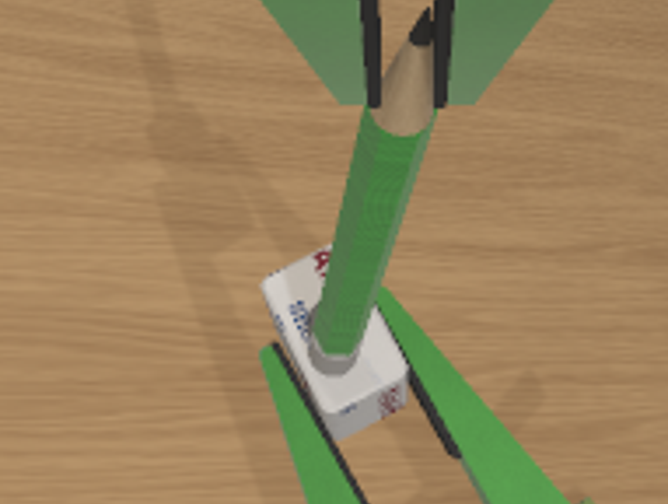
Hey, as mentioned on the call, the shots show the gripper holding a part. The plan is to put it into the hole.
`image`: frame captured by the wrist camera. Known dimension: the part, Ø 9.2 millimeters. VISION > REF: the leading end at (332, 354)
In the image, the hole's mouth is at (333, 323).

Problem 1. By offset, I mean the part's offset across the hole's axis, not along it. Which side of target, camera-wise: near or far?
Near.
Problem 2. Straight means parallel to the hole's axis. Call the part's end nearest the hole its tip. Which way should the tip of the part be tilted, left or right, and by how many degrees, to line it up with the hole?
Right, 8.6 degrees
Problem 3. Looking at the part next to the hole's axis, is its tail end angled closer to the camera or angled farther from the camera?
Farther
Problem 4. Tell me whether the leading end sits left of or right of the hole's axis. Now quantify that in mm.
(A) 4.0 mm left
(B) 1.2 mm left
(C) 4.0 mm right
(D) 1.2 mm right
B
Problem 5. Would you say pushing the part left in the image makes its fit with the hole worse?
Yes
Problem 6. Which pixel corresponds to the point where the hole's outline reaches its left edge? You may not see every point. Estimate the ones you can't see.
(306, 329)
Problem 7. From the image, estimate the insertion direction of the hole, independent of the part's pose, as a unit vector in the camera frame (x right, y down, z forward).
[0.01, 0.40, 0.91]
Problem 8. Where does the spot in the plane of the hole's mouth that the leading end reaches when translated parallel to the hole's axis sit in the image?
(332, 355)
